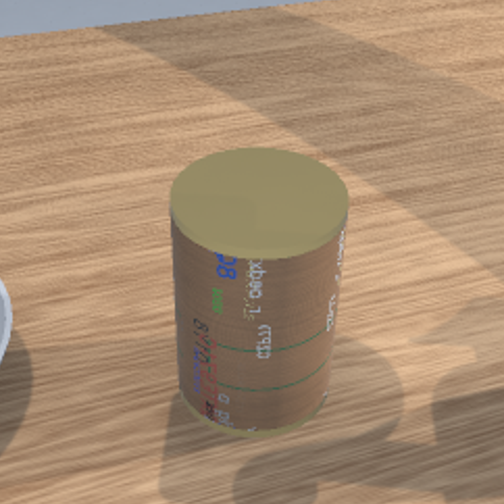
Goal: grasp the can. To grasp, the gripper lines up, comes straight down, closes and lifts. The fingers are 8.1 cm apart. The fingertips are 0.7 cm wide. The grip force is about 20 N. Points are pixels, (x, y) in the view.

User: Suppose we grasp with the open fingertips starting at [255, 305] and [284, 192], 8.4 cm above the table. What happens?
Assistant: It's held firmly, and lifts cleanly.
